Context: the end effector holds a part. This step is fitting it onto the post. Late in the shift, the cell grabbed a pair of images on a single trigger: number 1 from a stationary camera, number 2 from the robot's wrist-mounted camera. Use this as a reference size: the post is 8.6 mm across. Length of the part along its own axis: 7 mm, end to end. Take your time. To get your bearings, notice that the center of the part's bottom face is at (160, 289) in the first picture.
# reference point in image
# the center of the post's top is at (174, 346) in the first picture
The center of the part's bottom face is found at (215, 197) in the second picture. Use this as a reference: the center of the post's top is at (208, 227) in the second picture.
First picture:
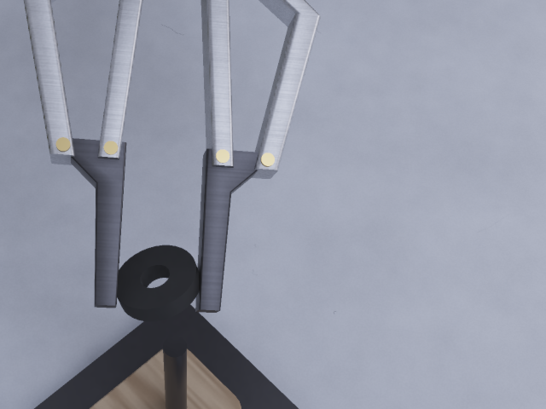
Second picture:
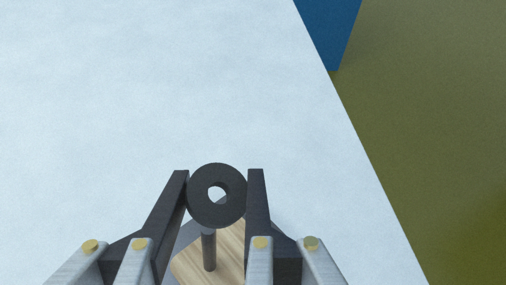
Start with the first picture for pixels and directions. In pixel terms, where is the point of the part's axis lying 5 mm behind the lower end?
(156, 279)
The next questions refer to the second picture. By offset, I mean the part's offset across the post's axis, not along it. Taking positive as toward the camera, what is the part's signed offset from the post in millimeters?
+3.5 mm
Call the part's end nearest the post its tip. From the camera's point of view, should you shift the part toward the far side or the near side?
The far side
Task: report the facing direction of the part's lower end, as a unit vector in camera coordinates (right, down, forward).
[-0.34, 0.44, 0.83]
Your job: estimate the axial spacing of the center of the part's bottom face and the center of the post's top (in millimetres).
36.2 mm
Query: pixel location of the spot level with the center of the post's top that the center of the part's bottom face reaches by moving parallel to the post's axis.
(215, 233)
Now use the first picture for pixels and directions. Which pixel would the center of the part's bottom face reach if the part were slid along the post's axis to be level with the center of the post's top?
(162, 338)
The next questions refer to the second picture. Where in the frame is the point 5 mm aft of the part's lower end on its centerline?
(218, 193)
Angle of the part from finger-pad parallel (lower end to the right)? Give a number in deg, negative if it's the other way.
-21.2
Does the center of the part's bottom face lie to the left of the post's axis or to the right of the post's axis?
right
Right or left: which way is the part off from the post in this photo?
It's off to the right.
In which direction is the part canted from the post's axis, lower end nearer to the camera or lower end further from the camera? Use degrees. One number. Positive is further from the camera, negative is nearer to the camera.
14.5
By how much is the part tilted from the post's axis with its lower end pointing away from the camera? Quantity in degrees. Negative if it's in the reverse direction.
14.5
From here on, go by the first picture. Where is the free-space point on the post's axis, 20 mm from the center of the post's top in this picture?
(174, 320)
